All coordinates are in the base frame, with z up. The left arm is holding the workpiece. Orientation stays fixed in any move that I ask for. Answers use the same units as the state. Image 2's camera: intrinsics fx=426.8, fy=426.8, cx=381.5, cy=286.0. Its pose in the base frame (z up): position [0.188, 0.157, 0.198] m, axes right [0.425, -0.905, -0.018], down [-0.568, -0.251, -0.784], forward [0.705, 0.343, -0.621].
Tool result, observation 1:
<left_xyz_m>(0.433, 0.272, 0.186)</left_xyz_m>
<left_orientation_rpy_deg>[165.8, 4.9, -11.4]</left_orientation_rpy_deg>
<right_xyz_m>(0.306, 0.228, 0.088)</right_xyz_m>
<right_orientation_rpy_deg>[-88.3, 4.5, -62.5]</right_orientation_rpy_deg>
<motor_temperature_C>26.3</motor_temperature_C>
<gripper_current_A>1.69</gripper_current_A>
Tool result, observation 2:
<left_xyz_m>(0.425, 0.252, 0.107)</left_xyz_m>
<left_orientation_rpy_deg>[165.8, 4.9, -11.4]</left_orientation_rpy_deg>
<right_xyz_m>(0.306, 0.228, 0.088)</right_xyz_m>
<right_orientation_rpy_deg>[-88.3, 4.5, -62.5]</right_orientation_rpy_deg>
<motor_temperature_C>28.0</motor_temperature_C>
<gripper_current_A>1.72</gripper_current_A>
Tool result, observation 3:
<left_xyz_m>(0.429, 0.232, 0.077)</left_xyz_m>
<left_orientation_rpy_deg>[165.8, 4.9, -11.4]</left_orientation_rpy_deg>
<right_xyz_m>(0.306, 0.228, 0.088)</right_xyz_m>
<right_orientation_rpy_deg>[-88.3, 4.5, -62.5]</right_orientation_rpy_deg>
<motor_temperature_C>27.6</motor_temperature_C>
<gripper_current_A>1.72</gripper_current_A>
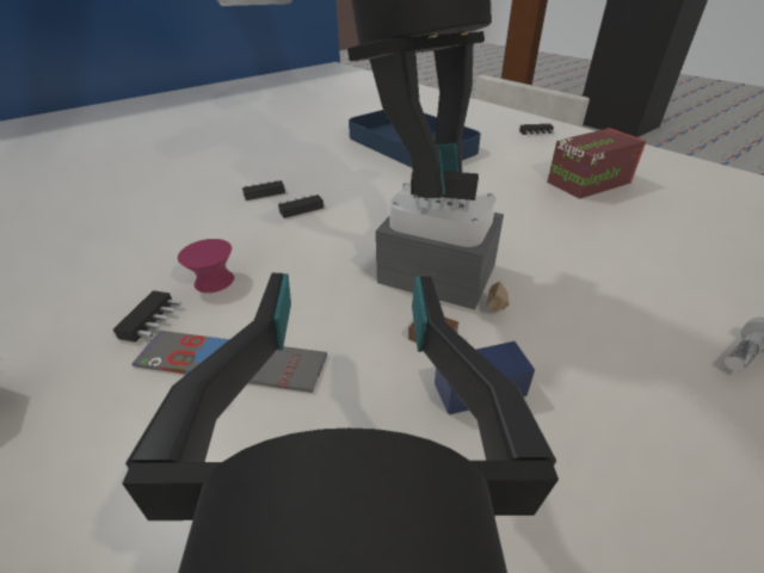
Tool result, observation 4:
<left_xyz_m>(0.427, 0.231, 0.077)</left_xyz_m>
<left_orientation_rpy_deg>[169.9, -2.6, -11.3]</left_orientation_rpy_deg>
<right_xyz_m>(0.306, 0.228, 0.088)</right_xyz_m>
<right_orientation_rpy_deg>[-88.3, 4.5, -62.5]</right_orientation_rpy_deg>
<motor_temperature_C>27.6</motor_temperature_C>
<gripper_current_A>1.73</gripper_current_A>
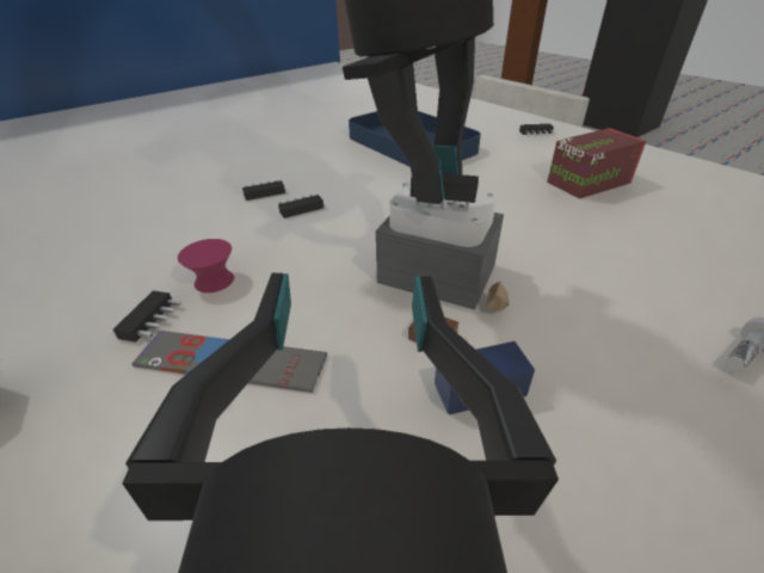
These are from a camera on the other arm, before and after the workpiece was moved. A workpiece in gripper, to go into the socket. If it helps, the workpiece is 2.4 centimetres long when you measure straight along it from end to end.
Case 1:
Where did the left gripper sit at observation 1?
(0.433, 0.272, 0.186)
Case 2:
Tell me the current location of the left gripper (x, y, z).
(0.427, 0.231, 0.077)
